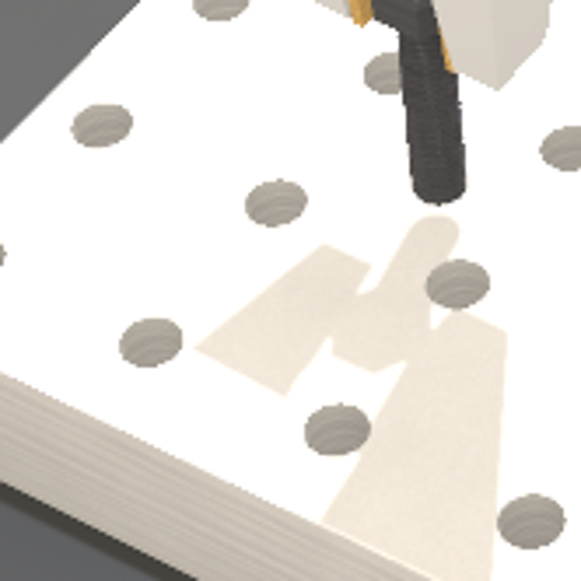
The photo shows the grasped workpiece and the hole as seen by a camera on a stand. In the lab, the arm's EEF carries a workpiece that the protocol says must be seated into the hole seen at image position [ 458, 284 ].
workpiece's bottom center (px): (439, 186)
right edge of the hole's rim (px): (490, 279)
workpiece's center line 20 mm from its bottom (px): (430, 86)
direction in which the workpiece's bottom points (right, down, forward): [-0.02, 0.67, 0.74]
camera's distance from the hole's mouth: 46.9 cm
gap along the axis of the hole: 6.7 mm
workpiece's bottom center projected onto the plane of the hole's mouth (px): (444, 217)

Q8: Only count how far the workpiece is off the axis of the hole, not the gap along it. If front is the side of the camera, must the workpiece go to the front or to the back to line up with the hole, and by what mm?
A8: To the front, 12.6 mm.

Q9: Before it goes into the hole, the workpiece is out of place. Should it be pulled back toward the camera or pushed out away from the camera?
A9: Pulled back

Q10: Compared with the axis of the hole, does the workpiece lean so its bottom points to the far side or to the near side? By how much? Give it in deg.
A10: 0.0°
